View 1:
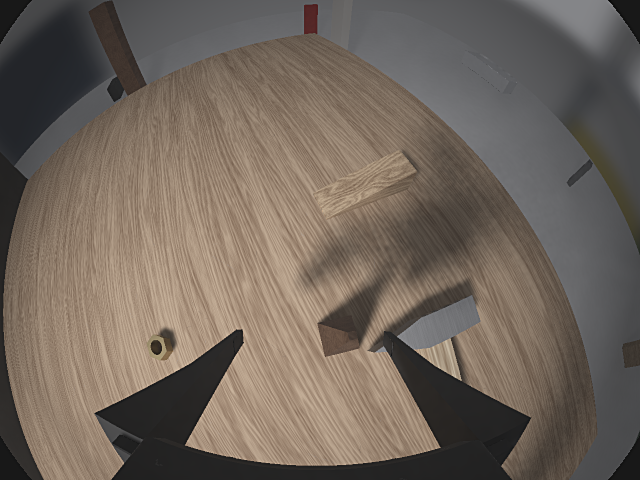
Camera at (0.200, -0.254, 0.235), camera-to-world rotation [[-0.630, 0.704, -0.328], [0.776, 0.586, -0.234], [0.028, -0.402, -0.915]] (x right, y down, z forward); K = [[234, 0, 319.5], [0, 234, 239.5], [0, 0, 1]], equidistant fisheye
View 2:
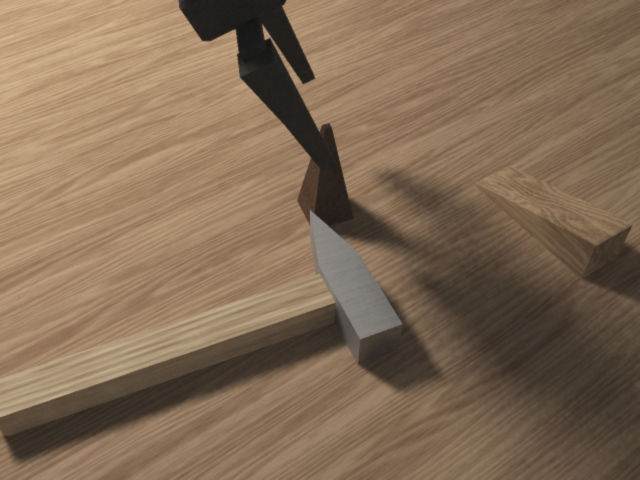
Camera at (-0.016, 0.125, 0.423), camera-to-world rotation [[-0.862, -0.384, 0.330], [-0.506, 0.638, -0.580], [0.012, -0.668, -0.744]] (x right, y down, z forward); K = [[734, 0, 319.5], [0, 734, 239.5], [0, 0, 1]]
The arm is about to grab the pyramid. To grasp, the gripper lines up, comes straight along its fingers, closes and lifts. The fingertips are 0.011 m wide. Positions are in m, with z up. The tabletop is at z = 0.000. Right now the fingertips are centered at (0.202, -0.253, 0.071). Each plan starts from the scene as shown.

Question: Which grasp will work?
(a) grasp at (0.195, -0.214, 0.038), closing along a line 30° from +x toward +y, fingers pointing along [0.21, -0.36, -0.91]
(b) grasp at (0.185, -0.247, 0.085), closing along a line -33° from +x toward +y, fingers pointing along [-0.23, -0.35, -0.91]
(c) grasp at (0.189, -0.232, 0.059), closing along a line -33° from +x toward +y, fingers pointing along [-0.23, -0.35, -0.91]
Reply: (c)
